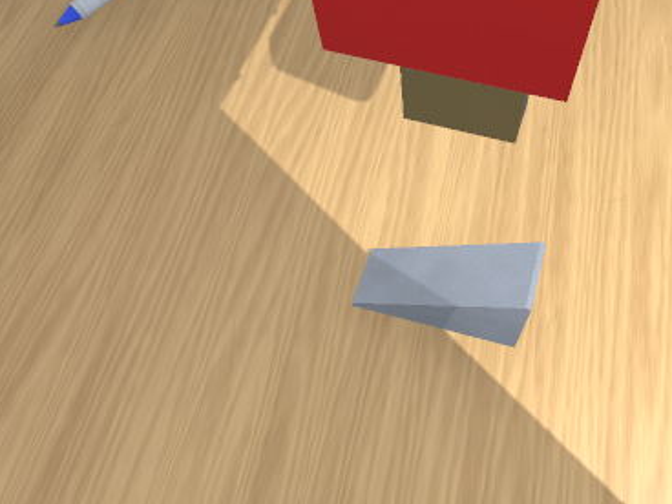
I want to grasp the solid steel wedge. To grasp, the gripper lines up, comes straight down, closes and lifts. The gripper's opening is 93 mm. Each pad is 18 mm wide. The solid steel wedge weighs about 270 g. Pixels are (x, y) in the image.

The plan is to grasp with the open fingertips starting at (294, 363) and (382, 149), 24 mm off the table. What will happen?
The fingers miss it, and close on air.
